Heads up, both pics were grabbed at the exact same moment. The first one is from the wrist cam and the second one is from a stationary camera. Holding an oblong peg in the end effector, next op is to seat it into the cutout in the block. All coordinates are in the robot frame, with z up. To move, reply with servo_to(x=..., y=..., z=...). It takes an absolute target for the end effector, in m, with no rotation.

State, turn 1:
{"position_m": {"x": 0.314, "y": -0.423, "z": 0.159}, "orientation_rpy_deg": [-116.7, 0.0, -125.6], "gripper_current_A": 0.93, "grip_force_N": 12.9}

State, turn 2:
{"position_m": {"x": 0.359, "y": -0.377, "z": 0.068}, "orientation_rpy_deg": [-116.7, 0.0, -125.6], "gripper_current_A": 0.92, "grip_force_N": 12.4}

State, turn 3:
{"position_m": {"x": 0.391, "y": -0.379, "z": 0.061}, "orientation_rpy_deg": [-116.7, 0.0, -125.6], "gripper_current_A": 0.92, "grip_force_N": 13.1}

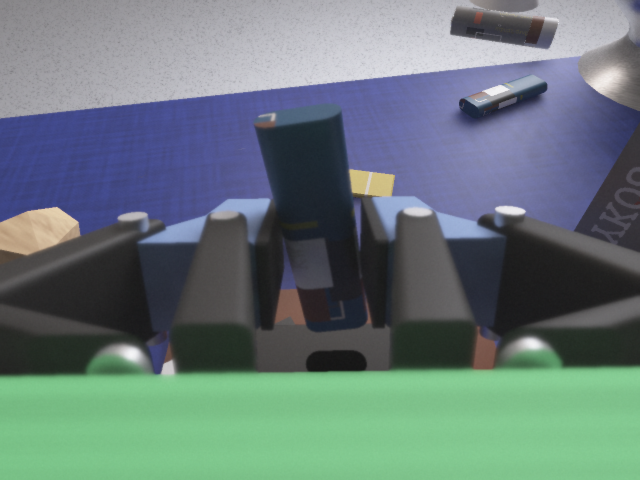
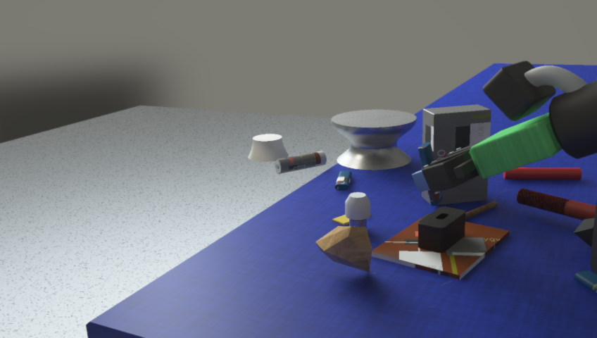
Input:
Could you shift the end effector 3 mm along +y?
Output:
servo_to(x=0.391, y=-0.376, z=0.061)
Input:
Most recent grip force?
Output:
13.1 N
